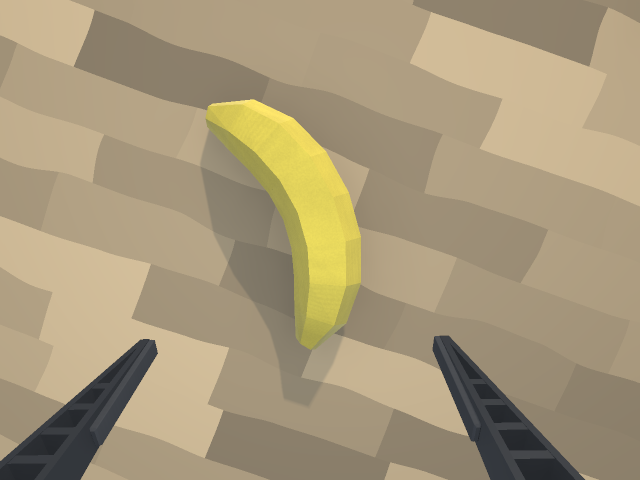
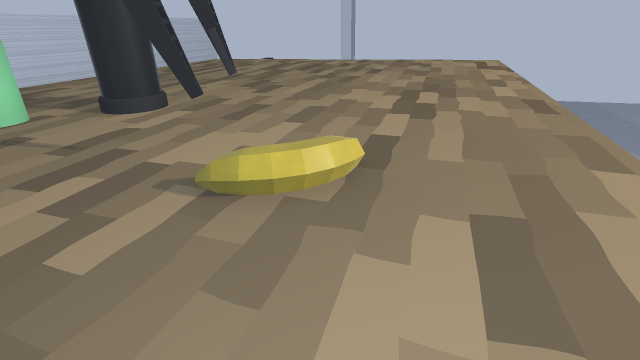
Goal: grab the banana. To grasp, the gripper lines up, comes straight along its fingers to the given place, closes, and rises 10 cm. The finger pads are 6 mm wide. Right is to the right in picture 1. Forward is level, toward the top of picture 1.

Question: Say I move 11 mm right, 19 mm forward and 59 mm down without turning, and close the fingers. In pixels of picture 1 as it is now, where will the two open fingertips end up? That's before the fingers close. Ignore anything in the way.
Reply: (233, 267) and (420, 265)

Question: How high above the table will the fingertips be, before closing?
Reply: 11 mm

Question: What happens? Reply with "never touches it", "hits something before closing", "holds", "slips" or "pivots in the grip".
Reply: holds

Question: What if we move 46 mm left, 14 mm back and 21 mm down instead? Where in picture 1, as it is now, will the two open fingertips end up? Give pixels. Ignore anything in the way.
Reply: (63, 362) and (296, 359)

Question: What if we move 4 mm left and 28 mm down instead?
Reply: (179, 323) and (402, 320)

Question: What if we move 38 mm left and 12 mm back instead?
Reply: (45, 382) and (318, 379)

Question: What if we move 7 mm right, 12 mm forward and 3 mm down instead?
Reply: (182, 309) and (453, 305)
